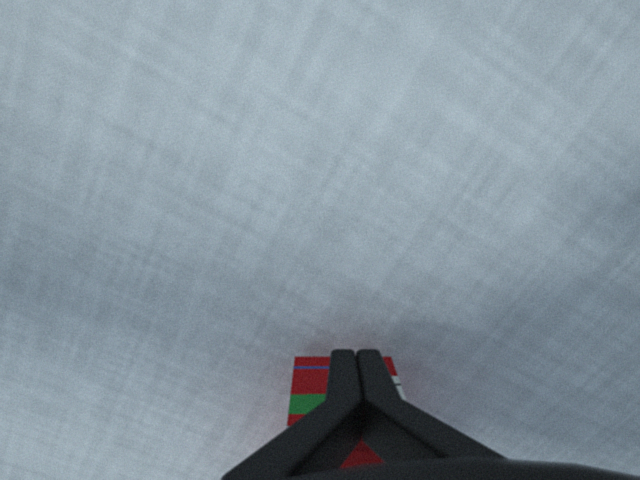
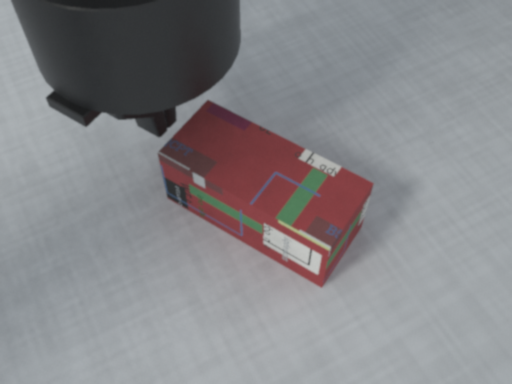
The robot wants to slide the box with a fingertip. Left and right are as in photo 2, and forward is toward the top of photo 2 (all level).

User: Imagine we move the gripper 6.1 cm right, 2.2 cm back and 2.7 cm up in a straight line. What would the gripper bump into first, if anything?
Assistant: The box
